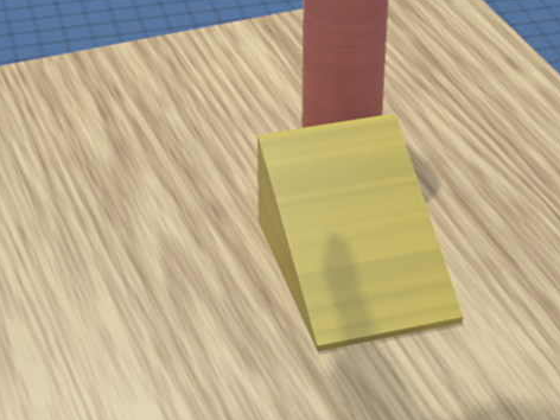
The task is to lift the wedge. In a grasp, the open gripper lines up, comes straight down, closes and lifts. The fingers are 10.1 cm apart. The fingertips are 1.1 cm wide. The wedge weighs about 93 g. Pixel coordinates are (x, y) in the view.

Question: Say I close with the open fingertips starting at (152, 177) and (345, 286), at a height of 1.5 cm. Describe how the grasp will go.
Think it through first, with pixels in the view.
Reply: Way in: clear.
The fingers overlap it by 1.3 cm from their tips.
They meet a corner or a slope.
That's too steep for friction to hold.
Answer: It slips out of the fingers as they lift.
